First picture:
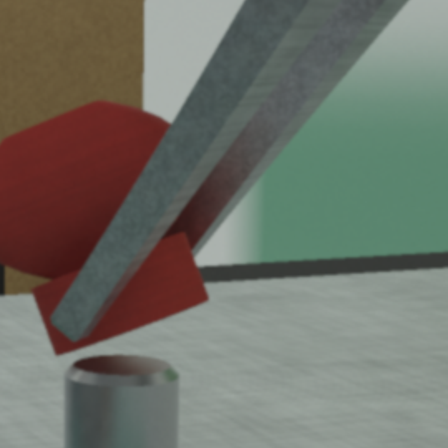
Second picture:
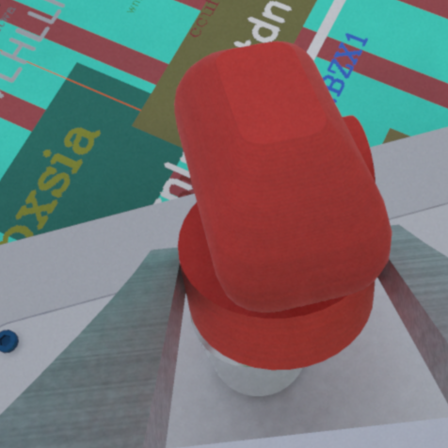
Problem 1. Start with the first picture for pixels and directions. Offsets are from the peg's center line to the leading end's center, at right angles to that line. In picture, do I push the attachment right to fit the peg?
No
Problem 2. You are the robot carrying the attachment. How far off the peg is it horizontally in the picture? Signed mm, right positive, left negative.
+2.2 mm
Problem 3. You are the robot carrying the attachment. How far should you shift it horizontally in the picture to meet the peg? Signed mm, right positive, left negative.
-2.2 mm
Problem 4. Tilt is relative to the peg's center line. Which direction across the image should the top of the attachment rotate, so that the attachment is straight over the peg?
Right
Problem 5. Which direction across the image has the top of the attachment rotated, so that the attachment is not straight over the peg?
Left
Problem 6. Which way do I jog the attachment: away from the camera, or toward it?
toward
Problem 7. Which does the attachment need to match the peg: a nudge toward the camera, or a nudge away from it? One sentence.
It needs a nudge toward the camera.
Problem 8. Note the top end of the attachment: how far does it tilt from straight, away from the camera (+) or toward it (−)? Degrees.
9°
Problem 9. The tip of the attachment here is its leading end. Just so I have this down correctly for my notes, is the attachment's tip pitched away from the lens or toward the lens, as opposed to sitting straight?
Toward
